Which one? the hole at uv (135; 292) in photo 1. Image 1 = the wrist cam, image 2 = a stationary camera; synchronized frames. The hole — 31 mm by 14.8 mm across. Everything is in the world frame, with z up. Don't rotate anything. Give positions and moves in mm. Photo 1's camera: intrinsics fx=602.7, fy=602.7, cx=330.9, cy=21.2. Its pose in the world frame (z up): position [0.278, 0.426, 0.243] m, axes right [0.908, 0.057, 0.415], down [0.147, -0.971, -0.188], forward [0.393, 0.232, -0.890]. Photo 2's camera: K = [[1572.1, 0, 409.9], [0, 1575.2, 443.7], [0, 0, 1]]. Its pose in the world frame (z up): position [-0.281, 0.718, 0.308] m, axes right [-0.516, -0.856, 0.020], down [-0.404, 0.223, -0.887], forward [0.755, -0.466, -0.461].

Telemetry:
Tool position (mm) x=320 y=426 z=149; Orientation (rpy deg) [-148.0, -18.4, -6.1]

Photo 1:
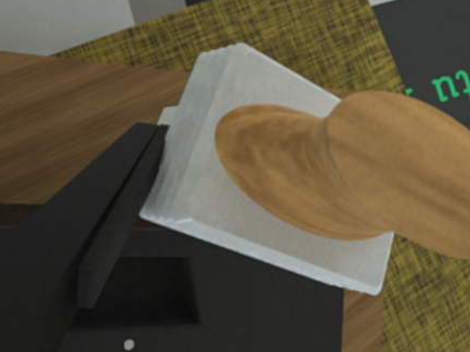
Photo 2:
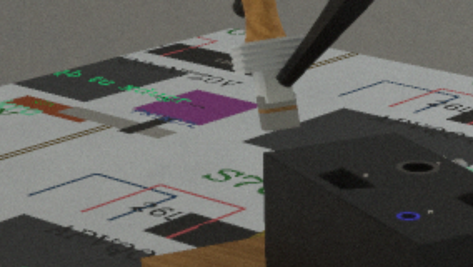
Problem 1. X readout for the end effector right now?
320 mm
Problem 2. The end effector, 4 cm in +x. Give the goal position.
x=360 y=426 z=149
